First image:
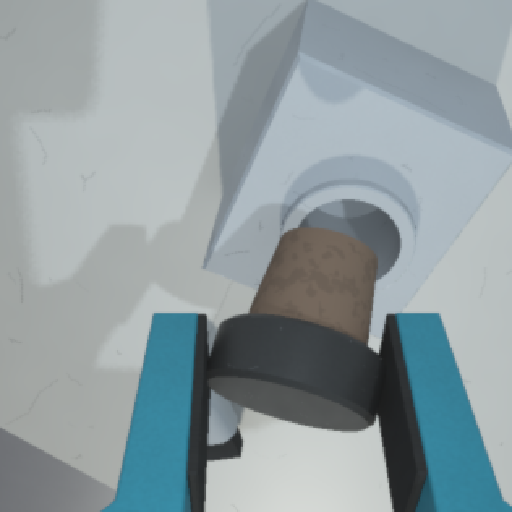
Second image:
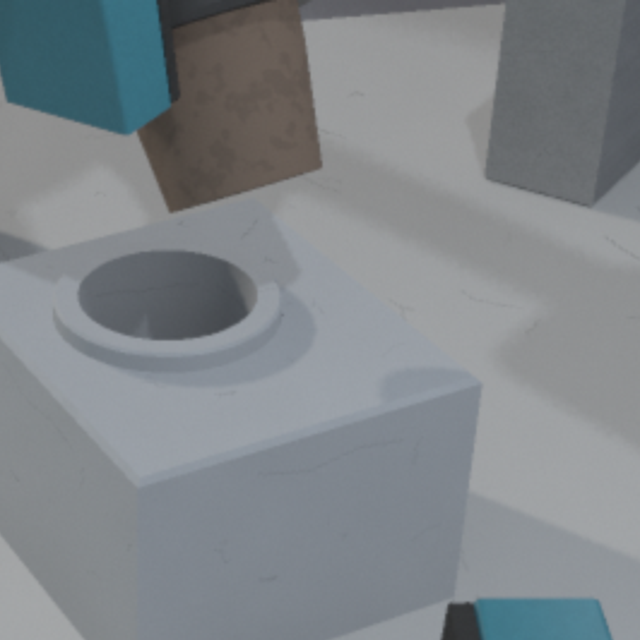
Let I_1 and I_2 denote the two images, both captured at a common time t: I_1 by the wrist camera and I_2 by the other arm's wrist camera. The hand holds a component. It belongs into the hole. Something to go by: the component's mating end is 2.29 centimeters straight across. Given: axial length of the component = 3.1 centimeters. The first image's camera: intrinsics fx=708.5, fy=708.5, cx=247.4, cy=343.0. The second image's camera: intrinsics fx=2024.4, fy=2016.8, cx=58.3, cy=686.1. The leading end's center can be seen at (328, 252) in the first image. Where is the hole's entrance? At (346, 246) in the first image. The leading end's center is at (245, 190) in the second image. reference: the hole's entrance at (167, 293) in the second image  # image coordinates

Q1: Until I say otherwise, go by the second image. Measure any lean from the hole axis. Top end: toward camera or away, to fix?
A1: toward
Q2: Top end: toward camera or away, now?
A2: away
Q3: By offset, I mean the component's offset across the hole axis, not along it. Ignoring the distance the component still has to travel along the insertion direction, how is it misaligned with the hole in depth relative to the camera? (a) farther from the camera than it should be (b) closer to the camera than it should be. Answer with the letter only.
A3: b
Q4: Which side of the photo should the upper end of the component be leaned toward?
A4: The right.
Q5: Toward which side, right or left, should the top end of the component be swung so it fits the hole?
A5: right
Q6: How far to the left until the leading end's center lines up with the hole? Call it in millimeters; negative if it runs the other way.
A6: 9.4
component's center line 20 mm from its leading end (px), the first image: (302, 348)
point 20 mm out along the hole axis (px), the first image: (345, 303)
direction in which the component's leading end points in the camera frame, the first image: [0.27, -0.92, 0.27]
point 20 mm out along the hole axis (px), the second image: (169, 148)
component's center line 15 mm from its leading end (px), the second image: (213, 68)
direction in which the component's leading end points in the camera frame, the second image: [0.28, 0.94, 0.19]
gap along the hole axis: 15.7 mm
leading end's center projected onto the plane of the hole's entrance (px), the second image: (241, 303)
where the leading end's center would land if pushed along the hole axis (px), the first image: (331, 209)
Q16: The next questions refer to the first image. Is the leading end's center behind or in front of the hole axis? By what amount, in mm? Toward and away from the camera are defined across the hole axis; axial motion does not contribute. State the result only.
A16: 9.0 mm in front
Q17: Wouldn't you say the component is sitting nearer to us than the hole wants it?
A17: Yes
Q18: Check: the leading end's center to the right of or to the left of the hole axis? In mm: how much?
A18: 3.7 mm left
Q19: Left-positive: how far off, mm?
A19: 3.7 mm
